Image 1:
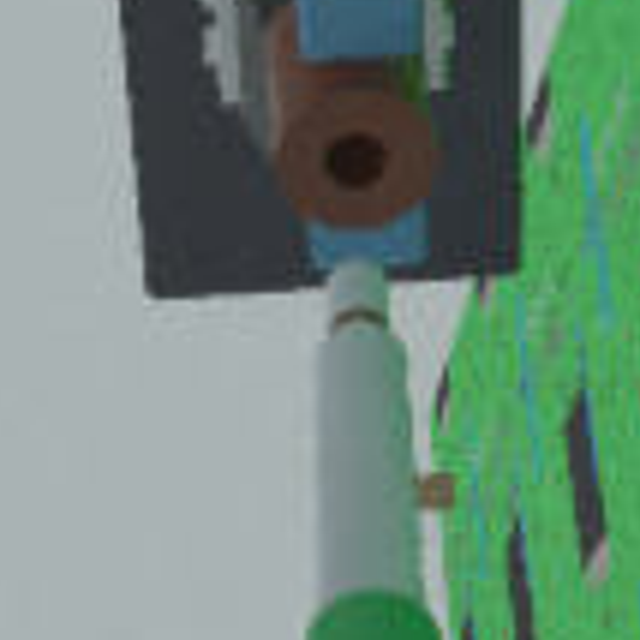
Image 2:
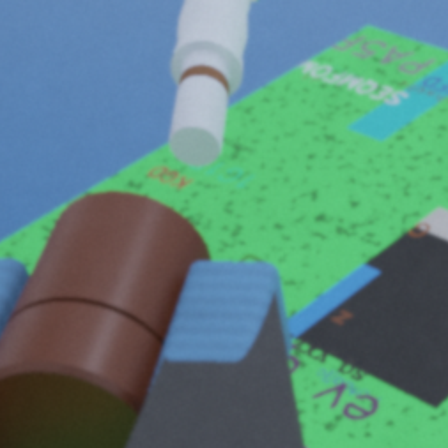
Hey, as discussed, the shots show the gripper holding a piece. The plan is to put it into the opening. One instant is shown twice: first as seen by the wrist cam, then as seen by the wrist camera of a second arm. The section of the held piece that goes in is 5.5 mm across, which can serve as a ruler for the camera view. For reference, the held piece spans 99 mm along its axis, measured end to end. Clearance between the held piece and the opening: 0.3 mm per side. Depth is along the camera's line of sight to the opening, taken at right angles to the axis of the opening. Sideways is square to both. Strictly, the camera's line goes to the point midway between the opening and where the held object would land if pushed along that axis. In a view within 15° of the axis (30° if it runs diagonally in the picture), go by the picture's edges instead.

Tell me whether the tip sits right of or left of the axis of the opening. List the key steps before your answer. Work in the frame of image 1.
Tip at [357, 286], opening at [357, 162]
Gap along the axis ≈ 17.0 mm
Pushed straight in, it lands at [343, 188]
Its miss has a component of 16.7 px left
Scale that way ≈ 10.52 px/mm
Offset = 16.7 / 10.52 = 1.6 mm
Answer: Left

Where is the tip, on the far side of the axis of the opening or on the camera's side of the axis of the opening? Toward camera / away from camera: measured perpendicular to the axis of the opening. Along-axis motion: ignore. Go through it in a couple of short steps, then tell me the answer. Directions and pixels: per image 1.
Image 1: tip at [357, 286], opening at [357, 162]
Image 2: tip at [195, 146], opening at [133, 254]
Let g be the gap along the axis, d the offset away from image 1's camera, and s the offset to the right in image 1
s ≈ -1.6 mm
In image 1 it looks 11.0 mm out along the axis: 0.51 g + 0.86 d + 0.01 s = 11.0
In image 2 it looks 1.8 mm across the axis (right is positive): 0.92 d + 0.4 s = 1.8
Solving: g = 17.1 mm, d = 2.7 mm
Answer: Far side

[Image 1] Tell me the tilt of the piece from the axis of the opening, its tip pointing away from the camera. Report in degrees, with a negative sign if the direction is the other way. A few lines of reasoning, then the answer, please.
Tip at [357, 286]
30 mm back along its center line: [365, 462]
If it were straight, that would be at [385, 495]
The difference has a component of 34.4 px towards the camera
At about 10.16 px/mm, that's 34.4 / 10.16 = 3.4 mm
Its back end leans asin(3.4 / 30) = 7° that way, so its tip points away from the camera
Answer: 7

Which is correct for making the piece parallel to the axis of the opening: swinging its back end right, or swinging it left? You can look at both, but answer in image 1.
Right
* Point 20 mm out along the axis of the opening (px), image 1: [374, 277]
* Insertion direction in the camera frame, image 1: [-0.07, -0.48, 0.87]
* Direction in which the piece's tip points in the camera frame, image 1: [-0.01, -0.39, 0.92]
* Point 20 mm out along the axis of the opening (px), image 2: [178, 141]
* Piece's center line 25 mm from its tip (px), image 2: [214, 22]
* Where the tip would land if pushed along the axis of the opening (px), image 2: [158, 244]

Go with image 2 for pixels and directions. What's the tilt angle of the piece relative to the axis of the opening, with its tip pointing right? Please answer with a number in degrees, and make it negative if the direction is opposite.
7

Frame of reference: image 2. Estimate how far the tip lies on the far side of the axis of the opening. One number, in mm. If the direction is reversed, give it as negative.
-2.5
